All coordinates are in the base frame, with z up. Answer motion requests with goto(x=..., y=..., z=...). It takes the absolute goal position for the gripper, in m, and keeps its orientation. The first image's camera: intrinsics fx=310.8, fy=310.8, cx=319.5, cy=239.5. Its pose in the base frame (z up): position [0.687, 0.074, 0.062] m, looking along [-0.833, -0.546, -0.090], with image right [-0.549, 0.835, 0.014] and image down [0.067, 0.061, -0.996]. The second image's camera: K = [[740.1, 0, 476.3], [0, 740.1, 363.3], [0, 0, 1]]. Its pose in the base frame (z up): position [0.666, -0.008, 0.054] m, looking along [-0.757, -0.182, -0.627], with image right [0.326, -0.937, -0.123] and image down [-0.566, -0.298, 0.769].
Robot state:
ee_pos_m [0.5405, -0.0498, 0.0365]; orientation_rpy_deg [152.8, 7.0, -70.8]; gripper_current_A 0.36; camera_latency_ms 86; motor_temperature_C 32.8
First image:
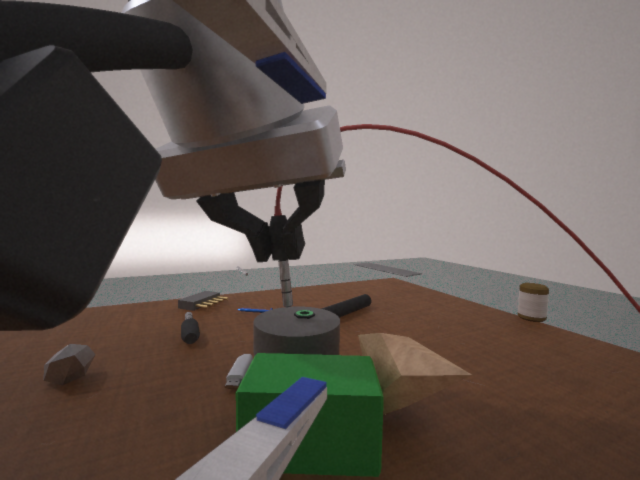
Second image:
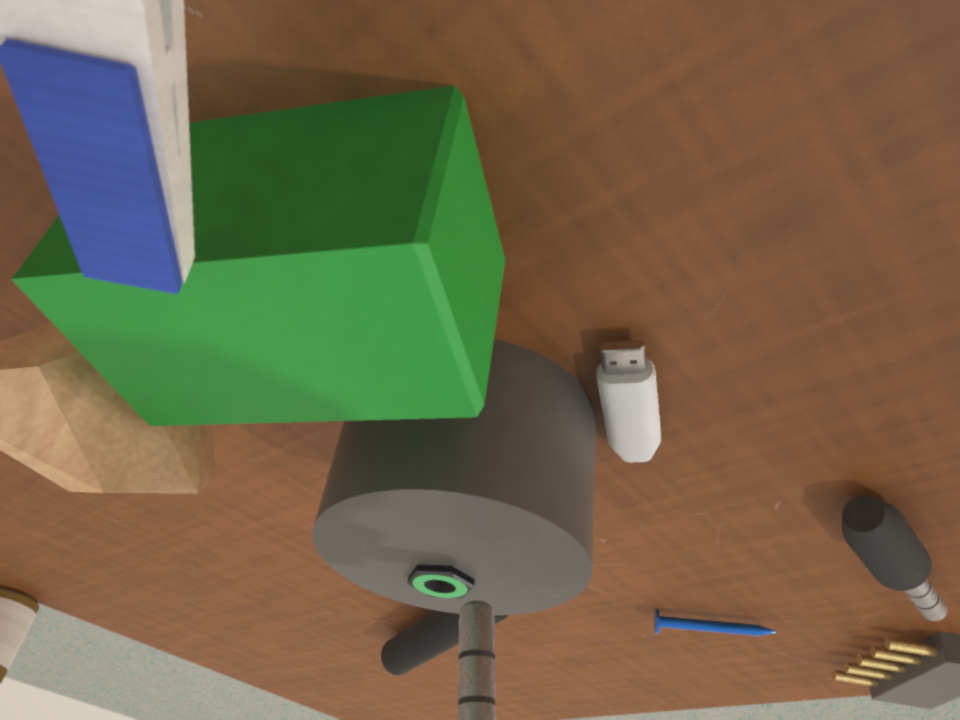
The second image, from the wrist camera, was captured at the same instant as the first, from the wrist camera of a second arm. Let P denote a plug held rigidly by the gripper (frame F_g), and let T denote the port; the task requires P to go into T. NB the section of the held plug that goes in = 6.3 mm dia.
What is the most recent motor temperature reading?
32.8 C
